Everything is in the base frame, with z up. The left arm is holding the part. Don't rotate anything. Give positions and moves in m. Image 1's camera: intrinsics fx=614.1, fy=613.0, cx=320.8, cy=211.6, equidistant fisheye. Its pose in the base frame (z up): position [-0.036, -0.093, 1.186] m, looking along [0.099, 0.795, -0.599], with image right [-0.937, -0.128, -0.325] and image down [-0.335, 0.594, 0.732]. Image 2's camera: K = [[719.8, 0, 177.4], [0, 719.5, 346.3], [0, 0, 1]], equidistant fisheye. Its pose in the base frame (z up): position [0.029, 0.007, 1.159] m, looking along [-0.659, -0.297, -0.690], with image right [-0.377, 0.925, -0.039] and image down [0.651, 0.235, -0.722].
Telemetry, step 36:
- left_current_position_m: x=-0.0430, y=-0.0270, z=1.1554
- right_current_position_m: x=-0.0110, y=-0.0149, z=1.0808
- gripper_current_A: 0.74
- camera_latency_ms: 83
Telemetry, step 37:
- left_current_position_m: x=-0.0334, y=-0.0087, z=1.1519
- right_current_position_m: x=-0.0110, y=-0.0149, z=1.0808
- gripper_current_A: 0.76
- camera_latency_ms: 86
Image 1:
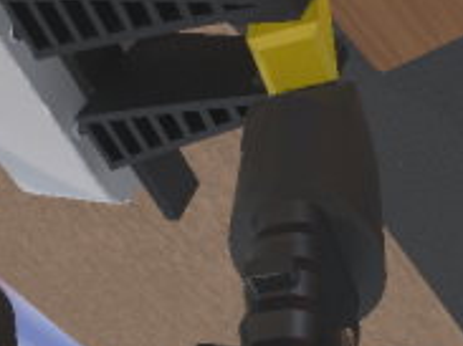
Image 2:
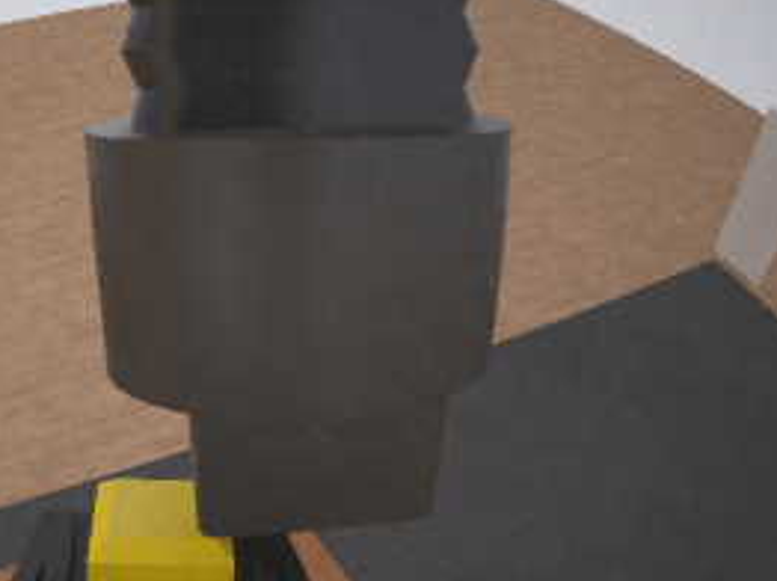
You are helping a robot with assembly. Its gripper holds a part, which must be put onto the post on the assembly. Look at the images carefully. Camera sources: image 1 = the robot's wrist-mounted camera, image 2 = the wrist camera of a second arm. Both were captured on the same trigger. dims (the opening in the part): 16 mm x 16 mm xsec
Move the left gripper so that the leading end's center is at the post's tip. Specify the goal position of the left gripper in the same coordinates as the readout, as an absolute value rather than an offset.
x=-0.0257, y=-0.0217, z=1.1478
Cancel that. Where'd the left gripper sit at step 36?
x=-0.0430, y=-0.0270, z=1.1554
